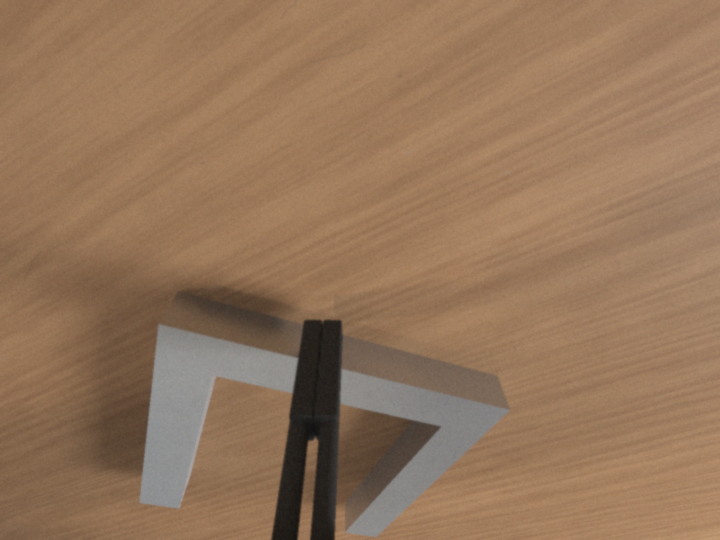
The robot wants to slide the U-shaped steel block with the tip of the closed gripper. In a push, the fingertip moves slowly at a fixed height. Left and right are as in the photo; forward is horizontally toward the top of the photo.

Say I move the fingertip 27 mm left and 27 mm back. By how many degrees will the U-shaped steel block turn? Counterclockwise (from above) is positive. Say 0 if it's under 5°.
16

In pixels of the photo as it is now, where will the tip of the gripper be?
[256, 382]

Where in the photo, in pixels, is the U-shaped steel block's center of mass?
[311, 428]

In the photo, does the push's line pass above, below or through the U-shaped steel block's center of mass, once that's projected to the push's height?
Above it
